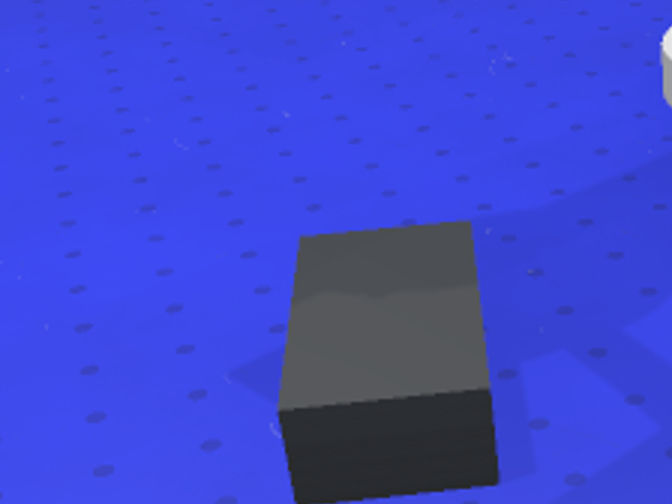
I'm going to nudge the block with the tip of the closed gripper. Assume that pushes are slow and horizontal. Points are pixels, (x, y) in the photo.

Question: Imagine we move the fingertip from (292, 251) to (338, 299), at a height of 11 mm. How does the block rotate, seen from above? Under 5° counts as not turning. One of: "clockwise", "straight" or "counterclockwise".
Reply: straight
